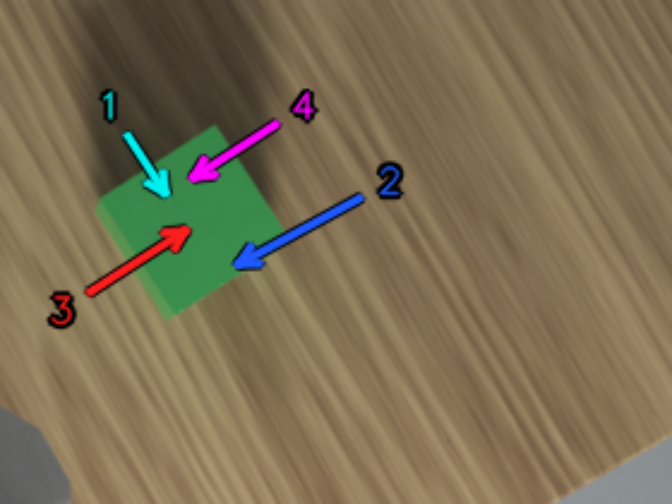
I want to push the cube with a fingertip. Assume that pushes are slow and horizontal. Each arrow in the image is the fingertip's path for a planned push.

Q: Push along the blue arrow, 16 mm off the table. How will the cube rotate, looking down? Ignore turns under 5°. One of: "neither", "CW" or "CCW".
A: CW

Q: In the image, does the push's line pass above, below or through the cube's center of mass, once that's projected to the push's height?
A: Below it

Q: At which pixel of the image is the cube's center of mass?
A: (190, 225)

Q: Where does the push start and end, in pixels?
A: From (360, 198) to (238, 264)
